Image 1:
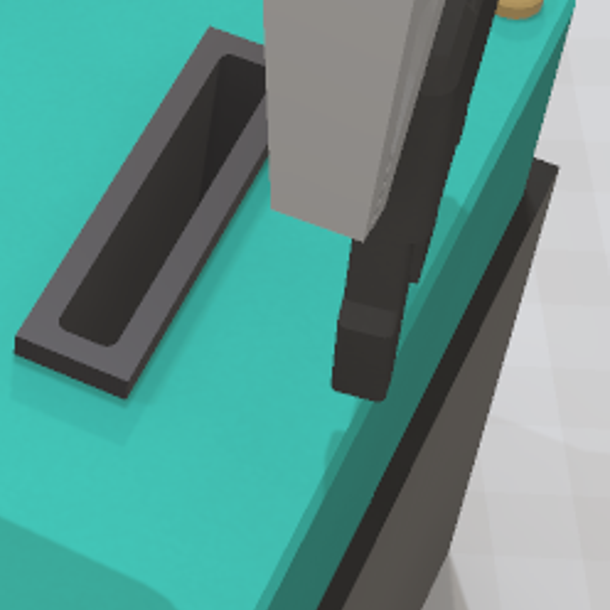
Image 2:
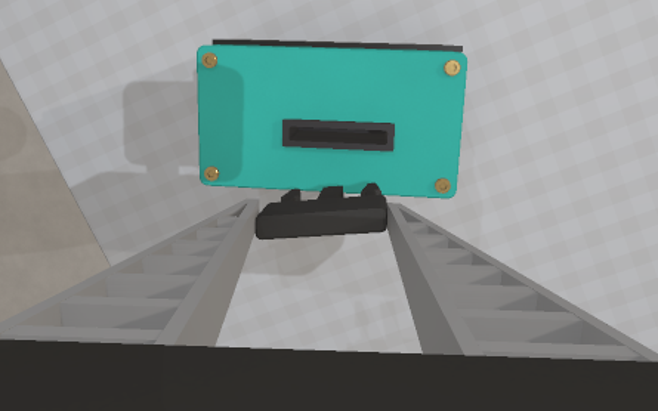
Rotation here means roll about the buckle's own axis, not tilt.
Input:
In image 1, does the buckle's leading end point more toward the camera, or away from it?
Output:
away
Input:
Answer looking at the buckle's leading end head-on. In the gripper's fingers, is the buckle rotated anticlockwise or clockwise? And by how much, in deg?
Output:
8° clockwise
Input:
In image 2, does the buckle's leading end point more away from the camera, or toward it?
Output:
away
